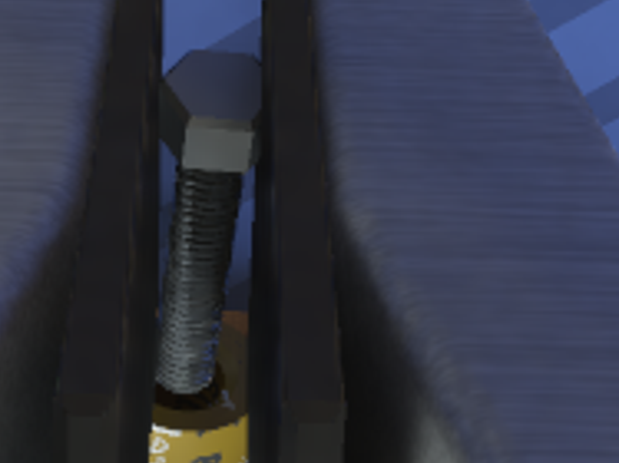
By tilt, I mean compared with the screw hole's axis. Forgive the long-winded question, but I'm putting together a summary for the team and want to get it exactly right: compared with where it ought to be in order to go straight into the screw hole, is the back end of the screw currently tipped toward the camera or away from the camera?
Toward
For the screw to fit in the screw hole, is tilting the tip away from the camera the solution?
No
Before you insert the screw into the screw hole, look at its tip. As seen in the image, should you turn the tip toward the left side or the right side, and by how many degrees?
The left side, 2 degrees
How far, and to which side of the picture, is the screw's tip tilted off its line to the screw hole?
2° to the right
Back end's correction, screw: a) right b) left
a
